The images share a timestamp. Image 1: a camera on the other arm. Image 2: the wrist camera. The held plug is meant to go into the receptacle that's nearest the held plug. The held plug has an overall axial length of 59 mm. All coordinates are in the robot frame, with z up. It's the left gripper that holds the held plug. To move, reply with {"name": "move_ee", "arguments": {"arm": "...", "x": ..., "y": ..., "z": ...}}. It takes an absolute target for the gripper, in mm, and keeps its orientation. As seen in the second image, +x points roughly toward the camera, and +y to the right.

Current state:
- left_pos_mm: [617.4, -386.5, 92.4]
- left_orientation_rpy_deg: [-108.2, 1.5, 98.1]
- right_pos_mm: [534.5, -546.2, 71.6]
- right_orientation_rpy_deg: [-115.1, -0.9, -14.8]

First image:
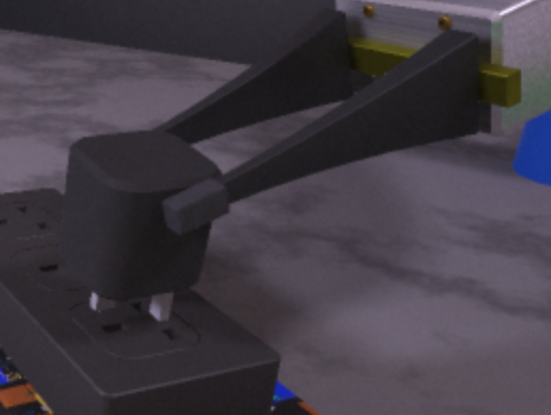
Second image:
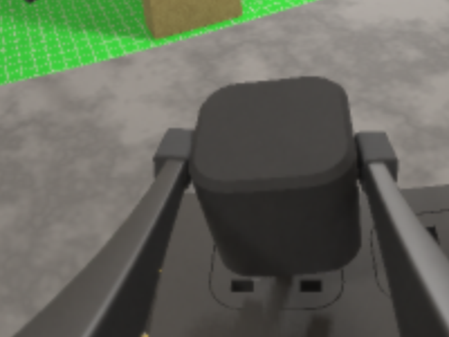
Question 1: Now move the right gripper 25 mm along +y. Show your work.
Now at [534.5, -546.2, 71.6]
Move by [0.0, 25.0, 0.0]
x: 534.5 + 0.0 = 534.5
y: -546.2 + 25.0 = -521.2
z: 71.6 + 0.0 = 71.6
So: {"name": "move_ee", "arguments": {"arm": "right", "x": 534.5, "y": -521.2, "z": 71.6}}
